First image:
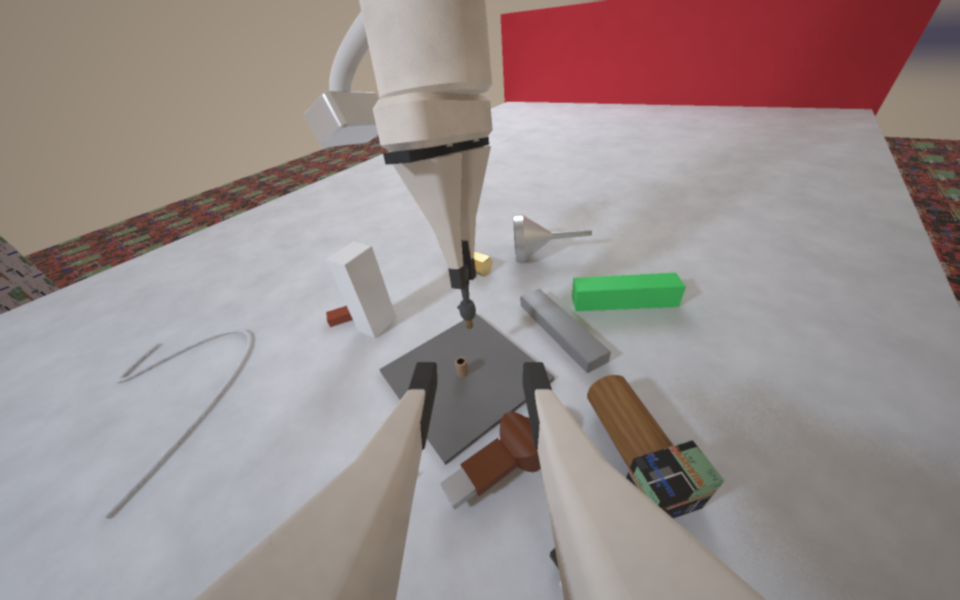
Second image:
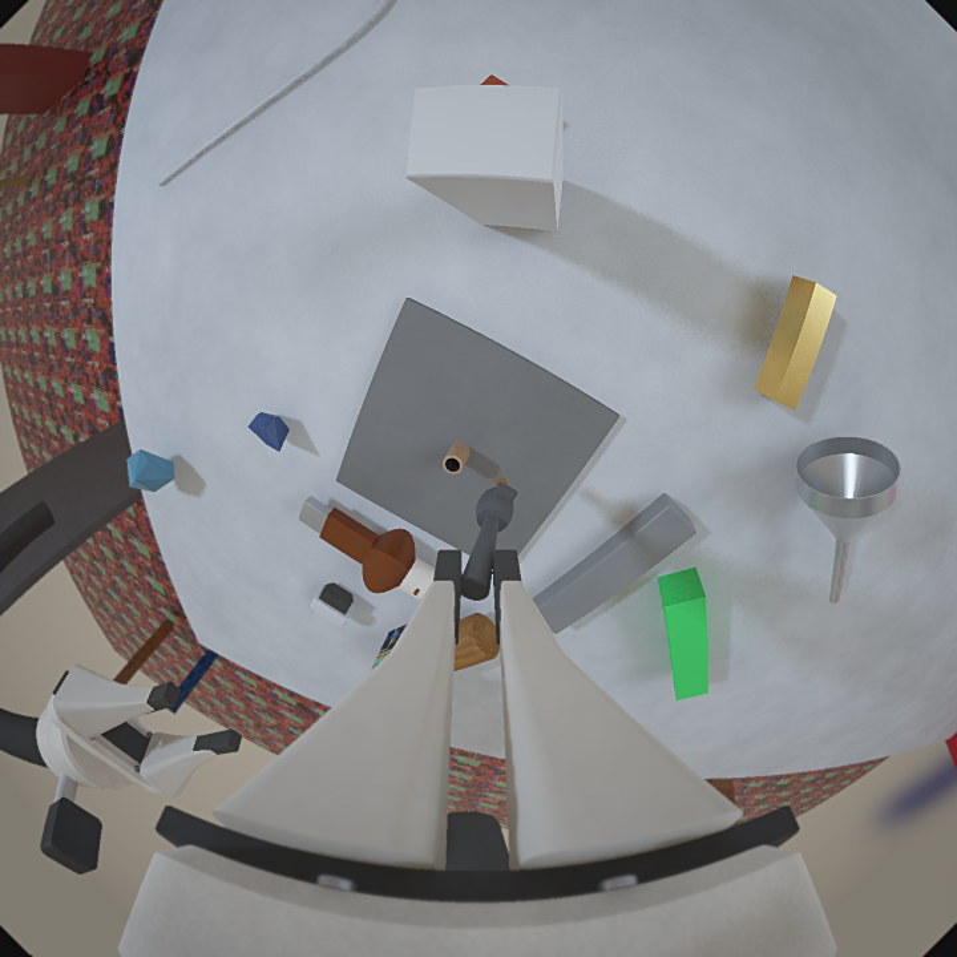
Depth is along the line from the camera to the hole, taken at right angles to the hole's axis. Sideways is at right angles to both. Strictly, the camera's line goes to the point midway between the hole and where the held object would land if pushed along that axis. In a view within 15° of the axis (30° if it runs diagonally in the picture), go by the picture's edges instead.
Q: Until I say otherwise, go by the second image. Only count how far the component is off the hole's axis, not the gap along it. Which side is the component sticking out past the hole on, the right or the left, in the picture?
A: right
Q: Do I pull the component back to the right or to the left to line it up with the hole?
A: left
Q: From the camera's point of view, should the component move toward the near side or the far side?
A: Toward the far side.
